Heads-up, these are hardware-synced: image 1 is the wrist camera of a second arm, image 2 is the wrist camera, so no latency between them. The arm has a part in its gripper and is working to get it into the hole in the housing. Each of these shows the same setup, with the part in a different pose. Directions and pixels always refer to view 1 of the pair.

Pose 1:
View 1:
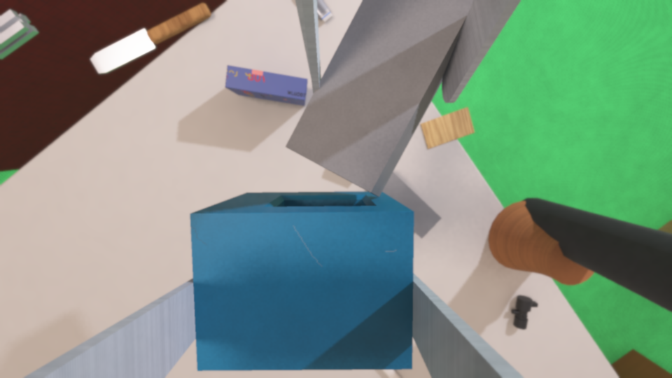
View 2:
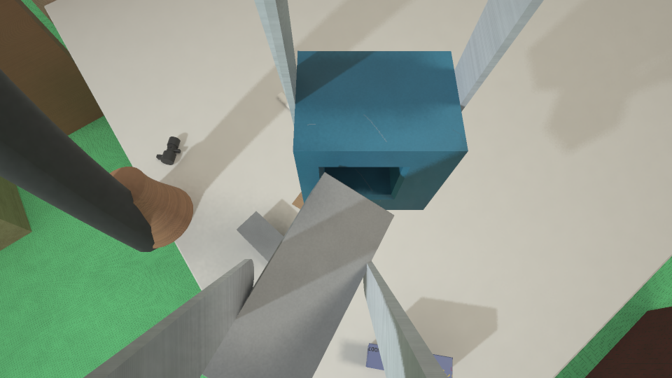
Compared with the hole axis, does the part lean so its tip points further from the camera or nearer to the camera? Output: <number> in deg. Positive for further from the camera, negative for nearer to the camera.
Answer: -2
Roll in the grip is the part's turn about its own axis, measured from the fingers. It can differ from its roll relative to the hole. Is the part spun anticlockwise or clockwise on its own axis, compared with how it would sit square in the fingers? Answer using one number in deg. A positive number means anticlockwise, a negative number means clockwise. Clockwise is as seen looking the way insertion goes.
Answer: -14
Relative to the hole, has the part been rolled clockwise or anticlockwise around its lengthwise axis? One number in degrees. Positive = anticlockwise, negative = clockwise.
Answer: -14
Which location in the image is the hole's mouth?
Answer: [321, 199]
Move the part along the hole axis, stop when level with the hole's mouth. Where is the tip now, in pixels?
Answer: [336, 201]
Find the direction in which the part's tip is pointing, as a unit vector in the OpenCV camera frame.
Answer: [-0.47, 0.88, 0.05]

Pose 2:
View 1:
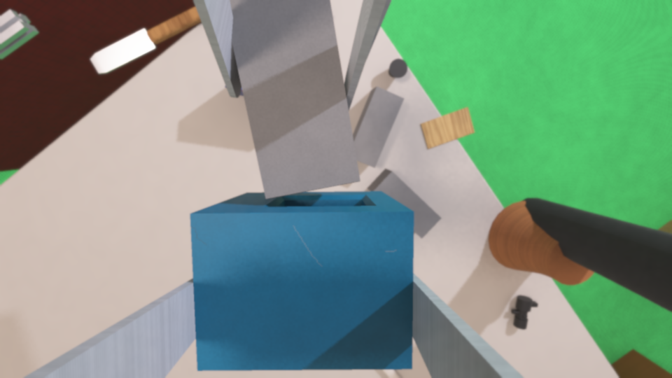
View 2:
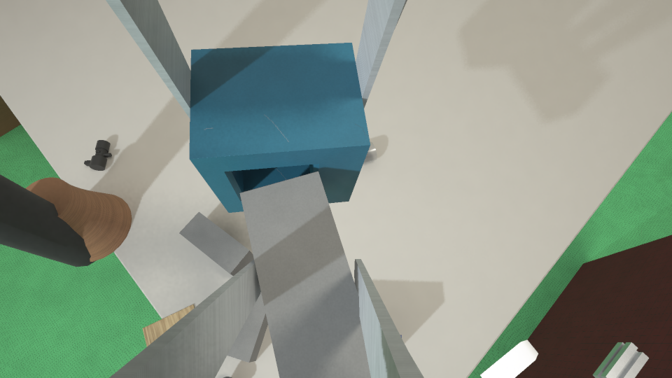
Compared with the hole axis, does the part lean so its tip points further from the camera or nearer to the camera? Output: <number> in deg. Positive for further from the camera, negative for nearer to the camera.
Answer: 4
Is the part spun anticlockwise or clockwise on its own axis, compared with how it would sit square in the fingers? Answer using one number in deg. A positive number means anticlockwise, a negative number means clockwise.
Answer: 1
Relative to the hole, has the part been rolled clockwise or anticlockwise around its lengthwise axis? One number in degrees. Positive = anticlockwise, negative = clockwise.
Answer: 4
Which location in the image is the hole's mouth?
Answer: [321, 199]
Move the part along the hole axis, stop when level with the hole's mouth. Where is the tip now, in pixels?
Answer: [312, 199]
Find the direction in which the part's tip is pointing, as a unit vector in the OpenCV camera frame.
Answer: [0.18, 0.97, 0.16]

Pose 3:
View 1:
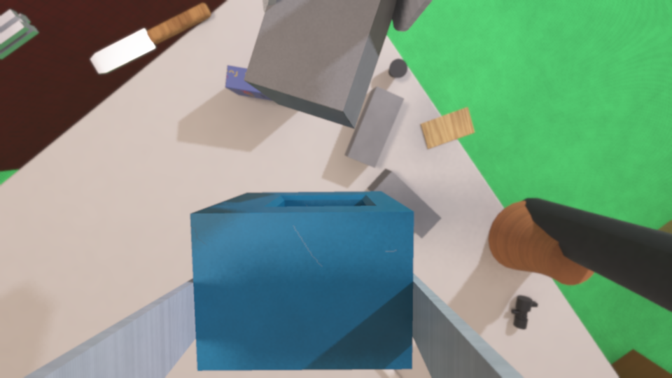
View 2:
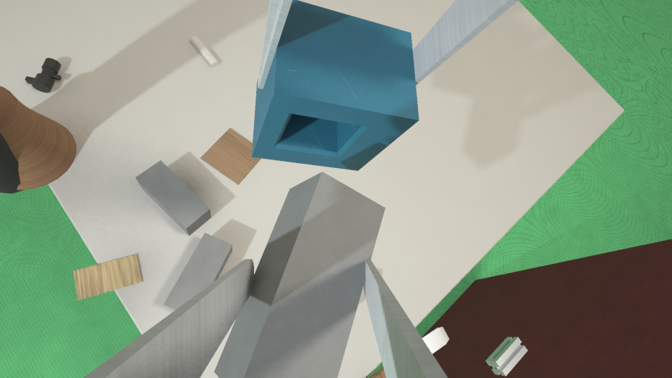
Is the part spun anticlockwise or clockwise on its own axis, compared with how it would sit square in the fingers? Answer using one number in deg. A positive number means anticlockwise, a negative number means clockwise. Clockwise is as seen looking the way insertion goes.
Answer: -31
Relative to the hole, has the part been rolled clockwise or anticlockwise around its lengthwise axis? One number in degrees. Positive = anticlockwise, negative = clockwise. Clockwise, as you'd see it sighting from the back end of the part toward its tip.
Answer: -10
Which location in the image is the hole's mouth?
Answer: [321, 199]
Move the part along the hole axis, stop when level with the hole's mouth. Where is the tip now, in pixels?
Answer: [306, 203]
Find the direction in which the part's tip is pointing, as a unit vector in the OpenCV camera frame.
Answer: [-0.32, 0.94, 0.08]
